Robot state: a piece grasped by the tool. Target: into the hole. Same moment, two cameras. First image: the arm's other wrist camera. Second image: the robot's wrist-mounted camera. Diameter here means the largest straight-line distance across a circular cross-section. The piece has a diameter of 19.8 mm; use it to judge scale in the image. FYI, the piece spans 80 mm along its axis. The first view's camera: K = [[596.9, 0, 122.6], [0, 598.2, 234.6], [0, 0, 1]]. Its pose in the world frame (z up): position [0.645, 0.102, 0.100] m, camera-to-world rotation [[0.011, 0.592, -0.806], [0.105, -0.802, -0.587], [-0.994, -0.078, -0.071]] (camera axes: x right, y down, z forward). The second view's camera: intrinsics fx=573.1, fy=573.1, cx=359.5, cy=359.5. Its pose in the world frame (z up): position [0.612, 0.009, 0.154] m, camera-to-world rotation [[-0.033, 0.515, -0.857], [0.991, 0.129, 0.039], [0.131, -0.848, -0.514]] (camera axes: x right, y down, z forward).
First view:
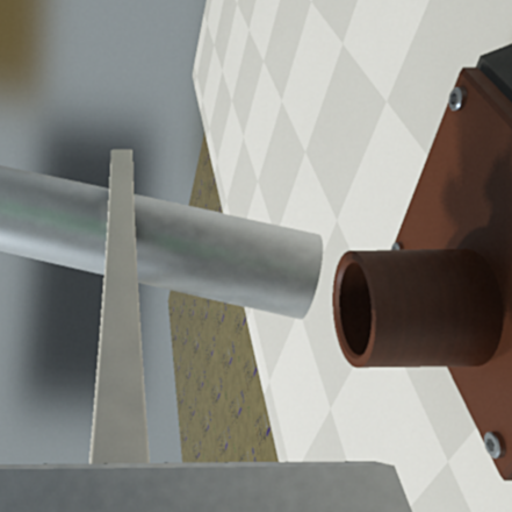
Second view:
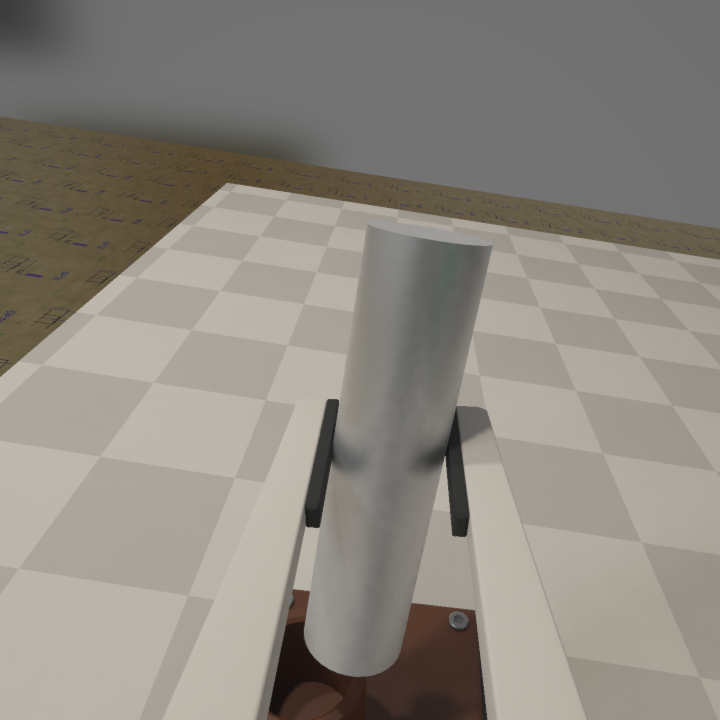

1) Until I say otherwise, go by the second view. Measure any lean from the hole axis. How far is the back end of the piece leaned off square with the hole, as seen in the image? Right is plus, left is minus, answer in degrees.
9.2°
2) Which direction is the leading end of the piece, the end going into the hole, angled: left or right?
left
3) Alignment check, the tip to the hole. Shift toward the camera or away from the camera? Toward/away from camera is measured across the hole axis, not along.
Away
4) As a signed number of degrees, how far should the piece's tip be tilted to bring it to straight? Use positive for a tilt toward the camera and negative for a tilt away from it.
-10.7°
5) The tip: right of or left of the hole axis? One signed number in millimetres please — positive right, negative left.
10.6
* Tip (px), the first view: (308, 276)
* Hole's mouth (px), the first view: (351, 308)
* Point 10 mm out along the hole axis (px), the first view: (309, 309)
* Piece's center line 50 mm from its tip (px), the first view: (95, 229)
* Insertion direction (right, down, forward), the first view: [1.00, -0.01, -0.01]
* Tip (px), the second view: (352, 634)
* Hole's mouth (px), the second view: (302, 664)
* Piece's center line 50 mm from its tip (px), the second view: (396, 409)
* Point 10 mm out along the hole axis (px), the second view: (300, 635)
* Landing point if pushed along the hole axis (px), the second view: (352, 670)
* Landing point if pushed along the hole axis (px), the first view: (362, 276)
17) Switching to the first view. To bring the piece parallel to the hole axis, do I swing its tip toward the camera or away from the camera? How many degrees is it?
Away, 3.3°
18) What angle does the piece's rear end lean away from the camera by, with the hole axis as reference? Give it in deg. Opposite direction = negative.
3.3
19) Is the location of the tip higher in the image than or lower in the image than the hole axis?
Higher
